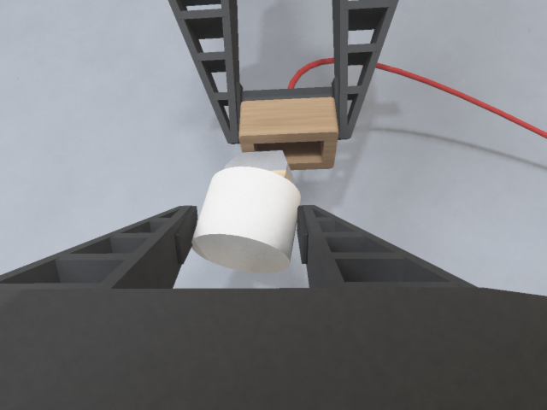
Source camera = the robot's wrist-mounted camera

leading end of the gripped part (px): (263, 158)
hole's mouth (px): (289, 153)
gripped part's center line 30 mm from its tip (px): (246, 228)
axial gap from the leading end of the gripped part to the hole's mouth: 2.0 mm
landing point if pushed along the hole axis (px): (264, 153)
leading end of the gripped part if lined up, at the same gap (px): (289, 157)
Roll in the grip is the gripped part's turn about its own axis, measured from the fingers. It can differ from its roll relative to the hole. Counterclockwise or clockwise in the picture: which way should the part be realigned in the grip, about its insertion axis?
clockwise
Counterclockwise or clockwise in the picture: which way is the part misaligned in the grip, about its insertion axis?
counterclockwise
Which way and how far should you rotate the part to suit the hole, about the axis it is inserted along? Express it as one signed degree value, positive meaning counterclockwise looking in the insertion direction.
-14°
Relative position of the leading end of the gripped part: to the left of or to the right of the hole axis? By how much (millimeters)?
left, 9.4 mm
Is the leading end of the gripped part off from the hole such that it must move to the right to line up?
yes
